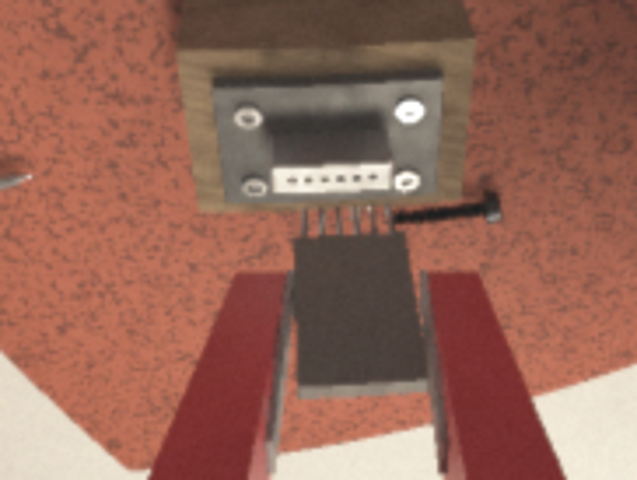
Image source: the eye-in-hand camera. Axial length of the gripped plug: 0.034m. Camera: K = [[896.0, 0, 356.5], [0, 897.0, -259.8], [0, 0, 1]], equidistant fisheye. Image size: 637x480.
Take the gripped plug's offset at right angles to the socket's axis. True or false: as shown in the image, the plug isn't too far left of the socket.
True
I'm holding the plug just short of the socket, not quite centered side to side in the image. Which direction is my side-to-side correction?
Leftward.
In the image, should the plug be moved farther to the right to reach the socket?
No
